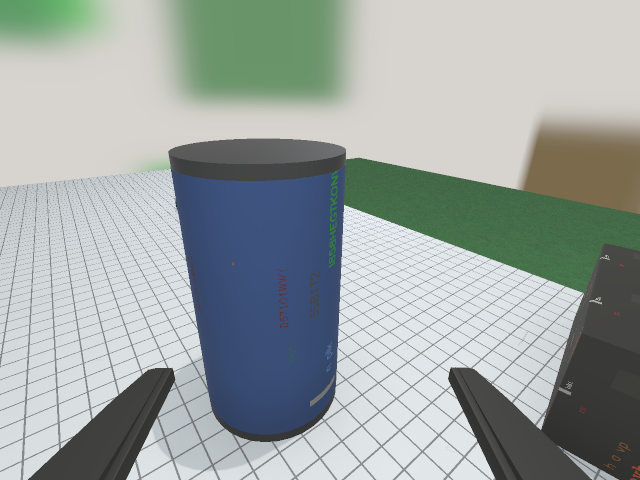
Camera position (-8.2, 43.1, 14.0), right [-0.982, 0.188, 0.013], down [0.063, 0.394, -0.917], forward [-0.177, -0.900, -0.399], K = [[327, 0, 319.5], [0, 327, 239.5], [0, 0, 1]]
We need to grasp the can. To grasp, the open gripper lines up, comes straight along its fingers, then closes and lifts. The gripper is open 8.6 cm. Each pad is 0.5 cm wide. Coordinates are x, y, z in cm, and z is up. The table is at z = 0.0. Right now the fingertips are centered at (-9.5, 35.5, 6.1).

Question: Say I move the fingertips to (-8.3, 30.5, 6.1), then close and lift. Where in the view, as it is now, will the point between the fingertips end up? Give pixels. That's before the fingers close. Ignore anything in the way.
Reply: (266, 292)

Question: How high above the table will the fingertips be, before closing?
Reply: 6.1 cm

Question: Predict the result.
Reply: It's held firmly, and lifts cleanly.
